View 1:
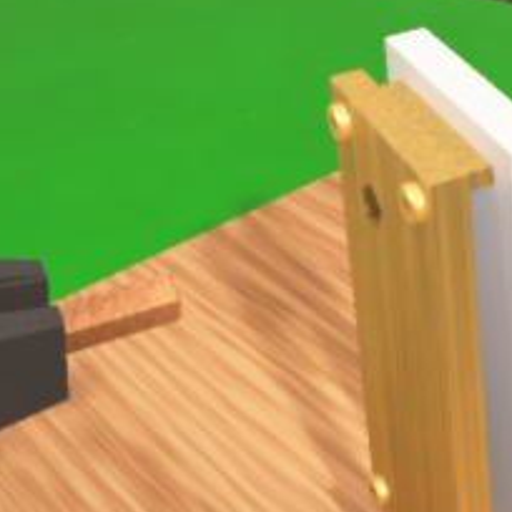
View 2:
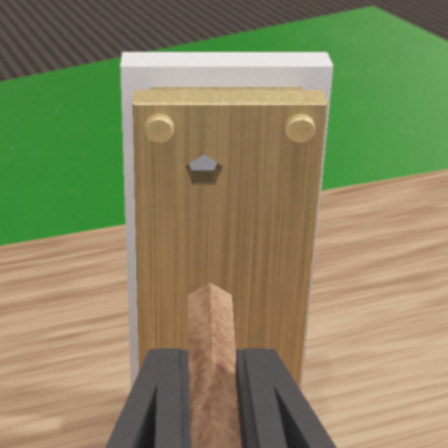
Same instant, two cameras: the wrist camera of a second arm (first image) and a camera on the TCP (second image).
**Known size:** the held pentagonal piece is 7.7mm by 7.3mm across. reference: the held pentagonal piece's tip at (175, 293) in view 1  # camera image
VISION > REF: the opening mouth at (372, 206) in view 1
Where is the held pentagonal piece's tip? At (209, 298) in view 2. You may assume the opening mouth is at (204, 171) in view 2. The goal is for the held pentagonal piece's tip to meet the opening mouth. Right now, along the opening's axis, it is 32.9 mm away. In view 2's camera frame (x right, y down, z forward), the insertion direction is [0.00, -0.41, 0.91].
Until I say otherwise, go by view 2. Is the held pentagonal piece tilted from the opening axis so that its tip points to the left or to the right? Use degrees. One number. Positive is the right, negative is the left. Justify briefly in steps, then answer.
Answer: Tip at (209, 298)
20 mm back along its center line: (212, 391)
If it were straight, that would be at (215, 390)
The difference has a component of 3.4 px to the left
At about 6.51 px/mm, that's 3.4 / 6.51 = 0.5 mm
Its rear end leans asin(0.5 / 20) = 1° that way, so its tip points to the right
Answer: 1

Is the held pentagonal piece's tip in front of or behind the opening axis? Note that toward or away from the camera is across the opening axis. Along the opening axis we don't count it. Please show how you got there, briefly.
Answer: View 2: tip at (209, 298), opening at (204, 171)
View 1: tip at (175, 293), opening at (372, 206)
Let g be the gap along the axis, d the offset away from view 2's camera, and s the offset to the right in view 2
s ≈ -0.6 mm
In view 2 it looks 22.2 mm out along the axis: 0.55 g + 0.84 d = 22.2
In view 1 it looks 32.4 mm out along the axis: 0.96 g + 0.13 d - 0.25 s = 32.4
Solving: g = 32.9 mm, d = 4.9 mm
Answer: behind
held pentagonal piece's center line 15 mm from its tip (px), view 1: (78, 322)
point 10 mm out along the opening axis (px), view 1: (313, 223)
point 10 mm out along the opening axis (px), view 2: (205, 198)
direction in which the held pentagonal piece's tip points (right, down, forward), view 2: [0.03, -0.43, 0.90]
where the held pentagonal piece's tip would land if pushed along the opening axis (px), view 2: (202, 191)
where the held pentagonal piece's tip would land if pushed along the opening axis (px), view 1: (374, 233)
